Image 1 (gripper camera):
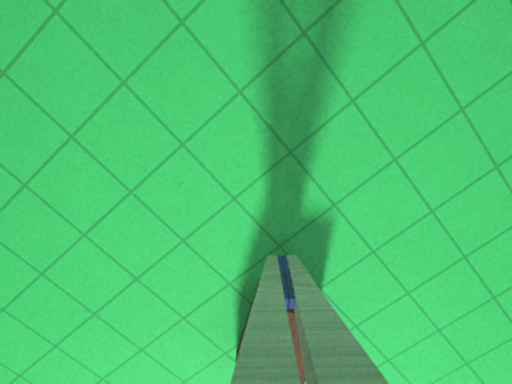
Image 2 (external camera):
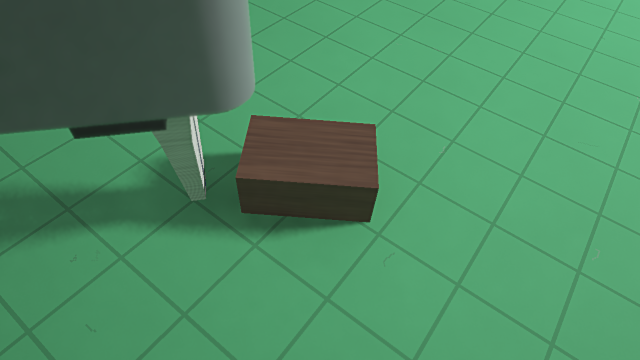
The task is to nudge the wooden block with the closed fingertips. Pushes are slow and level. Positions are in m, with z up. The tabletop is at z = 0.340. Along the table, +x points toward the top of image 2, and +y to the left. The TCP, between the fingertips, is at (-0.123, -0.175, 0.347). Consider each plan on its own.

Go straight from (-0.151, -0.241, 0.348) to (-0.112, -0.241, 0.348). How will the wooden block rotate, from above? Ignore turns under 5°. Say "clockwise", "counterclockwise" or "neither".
counterclockwise

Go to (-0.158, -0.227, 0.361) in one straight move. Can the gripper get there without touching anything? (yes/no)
no

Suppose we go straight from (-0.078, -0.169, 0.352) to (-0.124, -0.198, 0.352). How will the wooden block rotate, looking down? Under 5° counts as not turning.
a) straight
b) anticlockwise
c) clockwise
b
